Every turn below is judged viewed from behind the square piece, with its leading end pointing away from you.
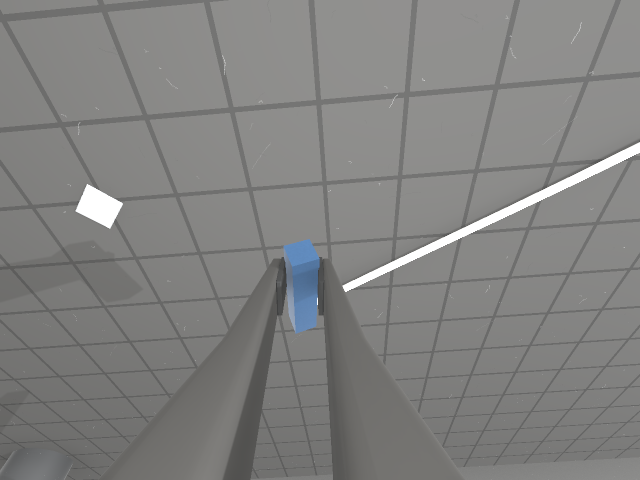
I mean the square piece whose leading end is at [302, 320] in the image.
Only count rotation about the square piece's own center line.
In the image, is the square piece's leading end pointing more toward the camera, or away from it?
away
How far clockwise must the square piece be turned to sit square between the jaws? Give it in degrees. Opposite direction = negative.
21
